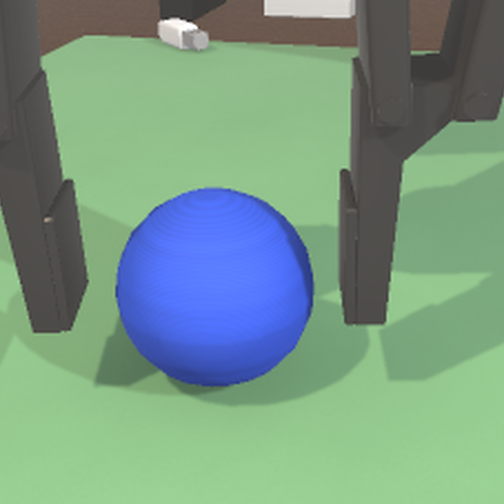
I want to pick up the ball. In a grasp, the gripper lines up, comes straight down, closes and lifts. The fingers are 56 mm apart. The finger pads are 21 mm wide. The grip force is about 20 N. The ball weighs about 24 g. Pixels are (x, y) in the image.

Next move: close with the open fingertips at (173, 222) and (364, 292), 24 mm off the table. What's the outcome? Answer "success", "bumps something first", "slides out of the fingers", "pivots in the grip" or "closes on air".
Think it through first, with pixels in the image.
Way in: clear.
The fingers overlap it by 18 mm from their tips.
Width at the pads: 40 mm
Once gripped, the pads press on it about 15° from head-on.
Weight: about 24 g
Center of mass: (215, 288), 12 mm horizontally from the middle of where it's gripped
The pads can hold that.
Answer: success
